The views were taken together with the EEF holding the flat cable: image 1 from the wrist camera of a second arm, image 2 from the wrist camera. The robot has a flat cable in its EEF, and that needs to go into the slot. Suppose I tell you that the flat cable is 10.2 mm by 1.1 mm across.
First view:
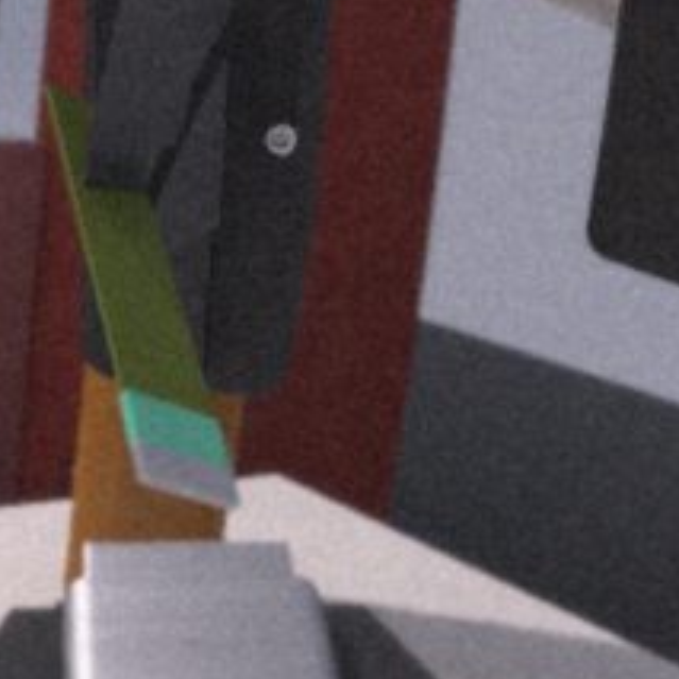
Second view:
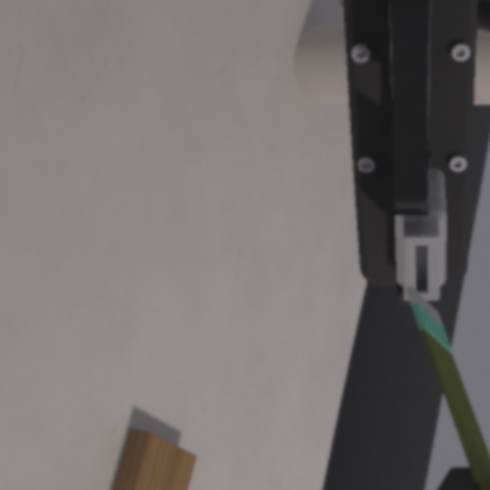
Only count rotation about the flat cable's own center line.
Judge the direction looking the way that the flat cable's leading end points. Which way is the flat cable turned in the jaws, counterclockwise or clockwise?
Counterclockwise

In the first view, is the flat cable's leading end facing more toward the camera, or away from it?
Toward

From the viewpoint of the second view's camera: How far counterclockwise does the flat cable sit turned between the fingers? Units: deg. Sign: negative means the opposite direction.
+30

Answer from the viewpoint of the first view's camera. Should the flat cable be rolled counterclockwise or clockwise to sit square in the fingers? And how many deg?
30° counterclockwise

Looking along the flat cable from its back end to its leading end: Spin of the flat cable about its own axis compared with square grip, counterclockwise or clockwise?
Counterclockwise
